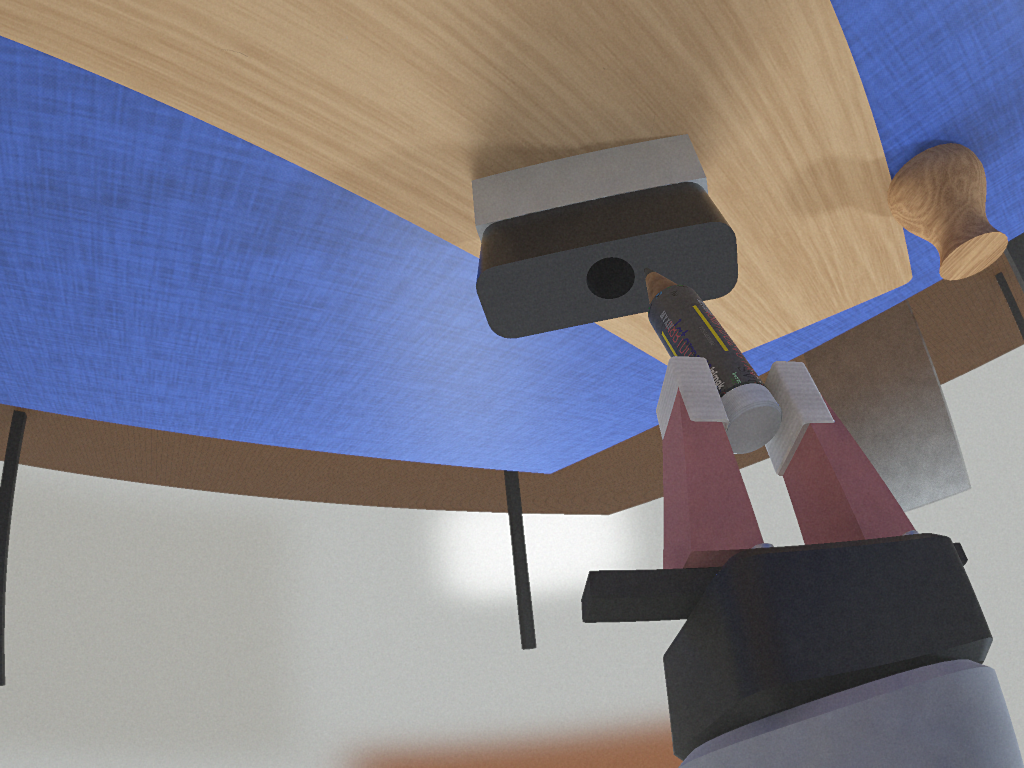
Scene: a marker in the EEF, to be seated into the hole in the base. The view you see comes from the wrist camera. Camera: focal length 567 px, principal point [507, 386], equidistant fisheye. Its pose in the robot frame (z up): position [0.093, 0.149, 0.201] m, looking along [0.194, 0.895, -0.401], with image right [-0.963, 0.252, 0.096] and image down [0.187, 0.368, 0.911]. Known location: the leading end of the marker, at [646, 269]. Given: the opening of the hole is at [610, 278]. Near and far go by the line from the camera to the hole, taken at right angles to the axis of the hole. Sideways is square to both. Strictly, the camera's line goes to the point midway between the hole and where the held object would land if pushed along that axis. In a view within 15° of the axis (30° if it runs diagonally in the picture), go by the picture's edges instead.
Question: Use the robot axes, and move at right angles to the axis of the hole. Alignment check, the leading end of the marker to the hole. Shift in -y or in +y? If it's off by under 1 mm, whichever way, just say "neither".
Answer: +y

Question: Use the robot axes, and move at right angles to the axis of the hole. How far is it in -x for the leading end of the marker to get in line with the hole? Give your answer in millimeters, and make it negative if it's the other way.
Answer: -13.4

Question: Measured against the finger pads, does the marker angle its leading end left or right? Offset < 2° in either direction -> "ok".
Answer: left

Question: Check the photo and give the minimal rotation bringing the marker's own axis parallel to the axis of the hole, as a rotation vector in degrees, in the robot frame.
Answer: [0, 8, 4]

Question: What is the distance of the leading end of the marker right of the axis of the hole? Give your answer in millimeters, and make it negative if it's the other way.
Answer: 14.3

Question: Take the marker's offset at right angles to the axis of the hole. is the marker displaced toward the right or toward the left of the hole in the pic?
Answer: toward the right

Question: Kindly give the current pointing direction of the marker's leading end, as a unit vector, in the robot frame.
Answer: [0.16, 0.43, -0.89]

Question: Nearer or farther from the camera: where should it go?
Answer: farther

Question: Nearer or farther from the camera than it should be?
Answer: nearer

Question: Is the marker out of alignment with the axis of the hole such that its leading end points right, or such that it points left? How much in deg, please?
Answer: left, 9°

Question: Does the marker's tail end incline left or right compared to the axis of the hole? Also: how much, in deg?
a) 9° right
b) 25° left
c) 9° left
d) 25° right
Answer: a

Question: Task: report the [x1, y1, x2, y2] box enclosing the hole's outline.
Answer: [586, 257, 634, 298]

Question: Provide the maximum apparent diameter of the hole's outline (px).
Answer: 49 px

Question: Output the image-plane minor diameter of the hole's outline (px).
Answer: 41 px

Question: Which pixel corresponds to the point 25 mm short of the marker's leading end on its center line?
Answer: [670, 303]

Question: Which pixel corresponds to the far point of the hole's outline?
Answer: [616, 297]

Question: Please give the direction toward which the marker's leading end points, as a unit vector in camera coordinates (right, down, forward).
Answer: [-0.13, -0.62, 0.77]

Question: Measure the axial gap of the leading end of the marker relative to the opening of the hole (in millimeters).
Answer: 14.7 mm

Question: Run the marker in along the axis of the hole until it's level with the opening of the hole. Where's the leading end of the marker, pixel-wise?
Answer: [639, 250]

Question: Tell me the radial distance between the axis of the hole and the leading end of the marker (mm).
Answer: 16.7 mm
